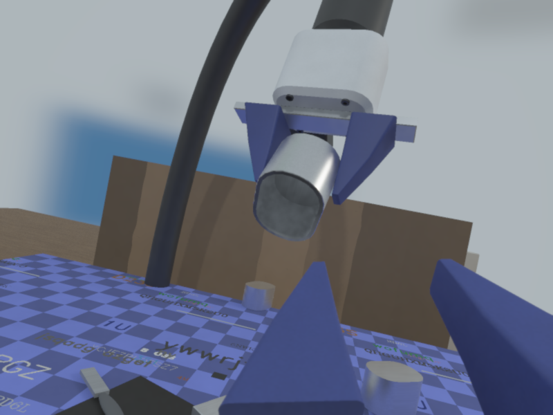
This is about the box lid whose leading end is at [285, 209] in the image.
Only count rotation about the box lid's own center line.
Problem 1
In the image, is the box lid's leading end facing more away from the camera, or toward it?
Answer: Toward
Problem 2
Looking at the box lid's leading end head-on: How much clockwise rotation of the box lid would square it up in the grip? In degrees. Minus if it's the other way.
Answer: -17
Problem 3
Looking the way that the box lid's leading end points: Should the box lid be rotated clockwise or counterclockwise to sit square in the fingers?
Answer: Clockwise
